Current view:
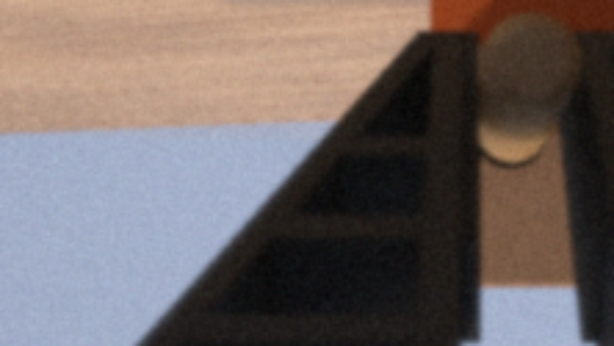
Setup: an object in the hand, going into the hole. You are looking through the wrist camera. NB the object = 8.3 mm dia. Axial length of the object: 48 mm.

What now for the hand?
Tilt the object's tail end 3 deg down in the image, pivoting on its leading end. Move the object 0.6 mm down in the image. Then slide it straight in.
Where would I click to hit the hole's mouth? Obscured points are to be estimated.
(510, 132)
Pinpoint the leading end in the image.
(512, 126)
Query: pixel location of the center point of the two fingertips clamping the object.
(519, 78)
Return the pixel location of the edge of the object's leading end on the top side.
(512, 100)
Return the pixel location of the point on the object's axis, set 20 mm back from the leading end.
(519, 104)
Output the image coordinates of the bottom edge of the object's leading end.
(512, 152)
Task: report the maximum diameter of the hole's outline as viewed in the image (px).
73
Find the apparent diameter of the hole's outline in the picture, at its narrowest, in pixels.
73
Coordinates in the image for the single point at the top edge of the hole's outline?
(510, 96)
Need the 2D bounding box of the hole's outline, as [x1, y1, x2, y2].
[473, 96, 546, 169]
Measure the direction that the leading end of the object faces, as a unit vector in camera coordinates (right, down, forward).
[-0.01, 0.11, 0.99]
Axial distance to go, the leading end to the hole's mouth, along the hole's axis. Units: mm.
Hard to tell from nearly end-on: probably 0 to 9 mm. A look from the side would settle it.
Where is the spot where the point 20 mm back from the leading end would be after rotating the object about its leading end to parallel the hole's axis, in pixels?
(515, 113)
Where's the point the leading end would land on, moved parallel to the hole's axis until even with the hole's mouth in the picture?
(512, 127)
